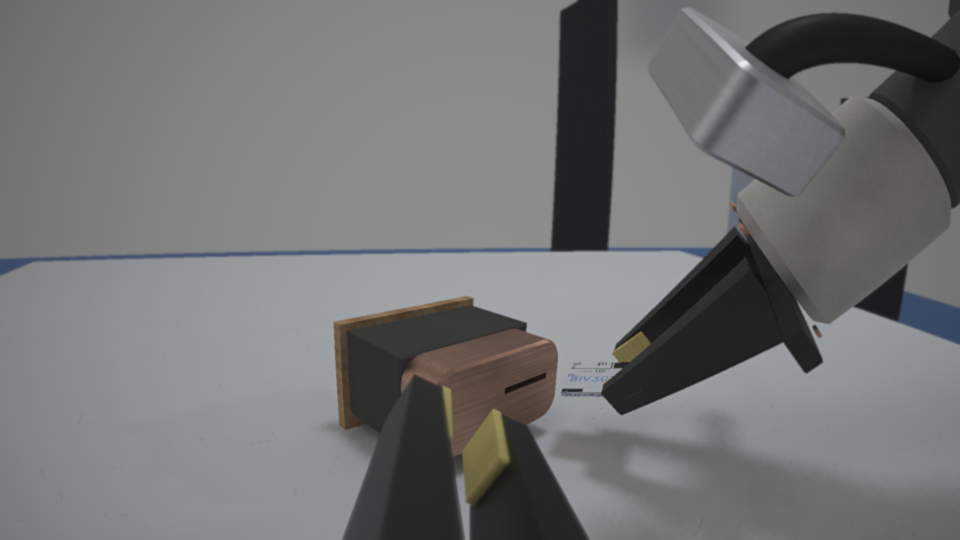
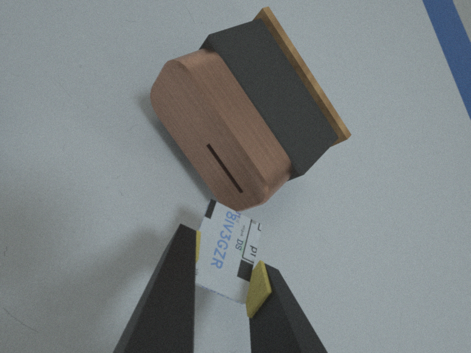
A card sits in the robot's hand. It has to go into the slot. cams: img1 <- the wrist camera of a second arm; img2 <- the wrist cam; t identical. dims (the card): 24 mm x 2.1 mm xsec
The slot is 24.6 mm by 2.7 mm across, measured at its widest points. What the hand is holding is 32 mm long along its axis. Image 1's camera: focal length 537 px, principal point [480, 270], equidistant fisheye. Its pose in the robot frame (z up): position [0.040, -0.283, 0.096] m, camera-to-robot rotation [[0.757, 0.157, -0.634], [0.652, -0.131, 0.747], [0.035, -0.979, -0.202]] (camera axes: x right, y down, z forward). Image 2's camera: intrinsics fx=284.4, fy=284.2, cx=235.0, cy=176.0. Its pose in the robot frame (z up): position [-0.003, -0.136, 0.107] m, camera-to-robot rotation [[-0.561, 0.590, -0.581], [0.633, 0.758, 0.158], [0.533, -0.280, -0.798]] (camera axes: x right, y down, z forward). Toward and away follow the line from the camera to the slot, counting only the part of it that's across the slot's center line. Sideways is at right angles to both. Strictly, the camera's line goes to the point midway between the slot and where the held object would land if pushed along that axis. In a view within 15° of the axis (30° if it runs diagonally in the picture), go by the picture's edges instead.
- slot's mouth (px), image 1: [526, 382]
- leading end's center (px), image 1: [567, 378]
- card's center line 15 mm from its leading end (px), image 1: [604, 378]
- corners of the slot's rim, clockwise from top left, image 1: [504, 388], [546, 372], [545, 378], [504, 394]
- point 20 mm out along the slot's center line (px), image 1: [566, 399]
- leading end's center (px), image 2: [236, 212]
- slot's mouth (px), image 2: [224, 168]
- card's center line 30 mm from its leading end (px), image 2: [214, 285]
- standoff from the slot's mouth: 7.8 mm
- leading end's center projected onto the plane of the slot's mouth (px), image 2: [247, 201]
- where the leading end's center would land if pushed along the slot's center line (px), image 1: [553, 373]

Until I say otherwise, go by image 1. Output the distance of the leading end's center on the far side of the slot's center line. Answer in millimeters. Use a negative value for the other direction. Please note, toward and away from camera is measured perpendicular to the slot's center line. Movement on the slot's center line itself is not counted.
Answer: 15.0

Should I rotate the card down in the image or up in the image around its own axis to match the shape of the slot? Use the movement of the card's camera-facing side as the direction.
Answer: up

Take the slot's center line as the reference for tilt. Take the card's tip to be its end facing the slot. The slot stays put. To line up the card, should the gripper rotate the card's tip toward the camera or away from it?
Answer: Rotate the tip 17.4° away from the camera.

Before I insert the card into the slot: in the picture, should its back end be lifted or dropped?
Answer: Dropped

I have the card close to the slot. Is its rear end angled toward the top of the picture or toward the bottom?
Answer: Top

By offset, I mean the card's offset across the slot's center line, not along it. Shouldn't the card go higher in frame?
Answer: No

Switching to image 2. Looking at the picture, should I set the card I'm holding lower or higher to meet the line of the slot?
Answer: higher

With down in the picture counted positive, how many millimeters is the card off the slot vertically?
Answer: 16.6 mm
